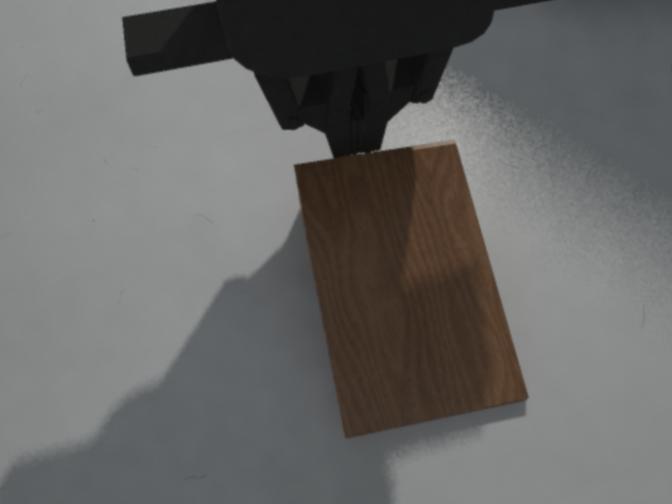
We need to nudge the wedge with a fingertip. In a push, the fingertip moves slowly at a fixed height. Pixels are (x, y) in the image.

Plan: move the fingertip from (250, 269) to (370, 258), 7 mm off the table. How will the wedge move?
It slides along with almost no turn.
